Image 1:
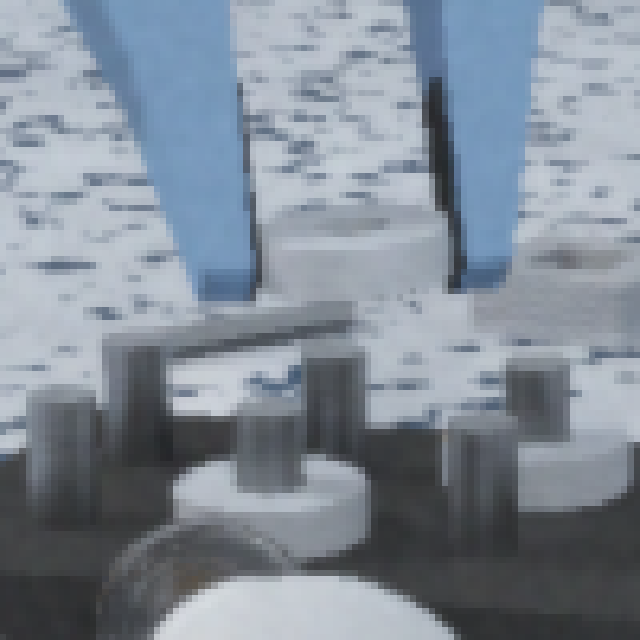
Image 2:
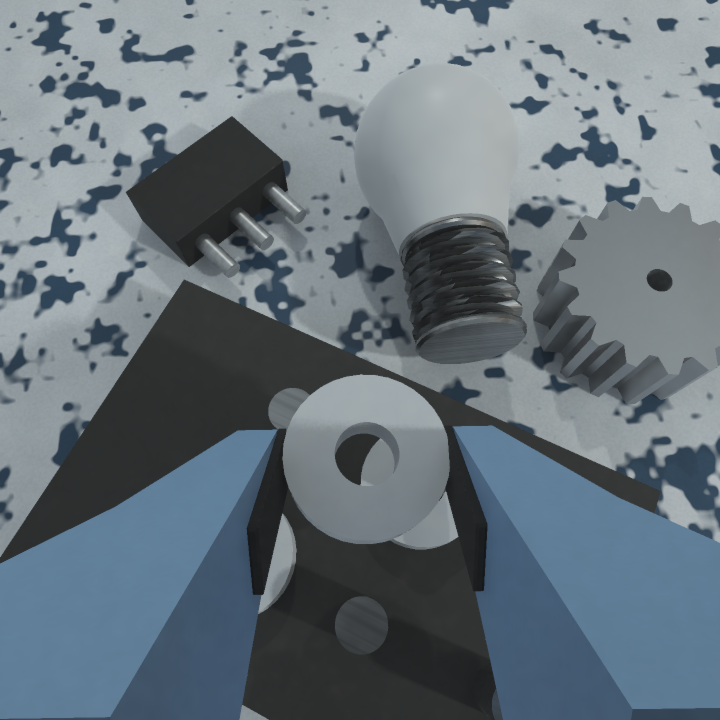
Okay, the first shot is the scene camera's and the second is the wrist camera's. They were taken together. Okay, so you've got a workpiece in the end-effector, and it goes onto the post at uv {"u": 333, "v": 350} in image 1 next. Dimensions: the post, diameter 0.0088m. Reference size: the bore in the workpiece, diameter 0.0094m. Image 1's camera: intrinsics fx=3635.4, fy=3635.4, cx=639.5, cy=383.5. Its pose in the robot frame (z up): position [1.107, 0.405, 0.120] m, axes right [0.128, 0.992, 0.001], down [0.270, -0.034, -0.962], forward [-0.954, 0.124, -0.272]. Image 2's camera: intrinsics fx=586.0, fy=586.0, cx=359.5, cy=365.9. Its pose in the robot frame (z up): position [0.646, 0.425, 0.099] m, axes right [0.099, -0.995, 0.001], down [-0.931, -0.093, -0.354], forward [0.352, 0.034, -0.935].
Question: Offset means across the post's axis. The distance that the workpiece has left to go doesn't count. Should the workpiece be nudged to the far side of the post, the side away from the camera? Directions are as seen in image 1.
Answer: Yes
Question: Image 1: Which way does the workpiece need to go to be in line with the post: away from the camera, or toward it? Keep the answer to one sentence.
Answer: It needs to go away from the camera.
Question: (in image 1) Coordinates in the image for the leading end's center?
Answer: (355, 278)
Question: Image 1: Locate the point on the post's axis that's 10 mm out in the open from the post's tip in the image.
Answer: (332, 277)
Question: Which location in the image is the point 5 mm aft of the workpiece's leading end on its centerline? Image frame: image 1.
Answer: (352, 239)
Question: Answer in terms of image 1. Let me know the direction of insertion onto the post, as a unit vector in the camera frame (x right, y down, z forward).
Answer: [0.00, 0.96, 0.27]
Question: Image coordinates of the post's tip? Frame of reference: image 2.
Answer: (361, 625)
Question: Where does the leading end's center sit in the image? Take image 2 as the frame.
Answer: (364, 462)
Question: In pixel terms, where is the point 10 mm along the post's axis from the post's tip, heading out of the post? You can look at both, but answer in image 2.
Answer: (361, 628)
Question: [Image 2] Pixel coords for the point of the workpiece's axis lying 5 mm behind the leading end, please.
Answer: (366, 456)
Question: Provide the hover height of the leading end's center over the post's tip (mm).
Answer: 15.8 mm
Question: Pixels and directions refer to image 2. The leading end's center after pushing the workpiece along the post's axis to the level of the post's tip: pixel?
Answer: (363, 480)
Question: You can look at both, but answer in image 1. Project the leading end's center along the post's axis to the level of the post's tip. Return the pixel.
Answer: (358, 399)
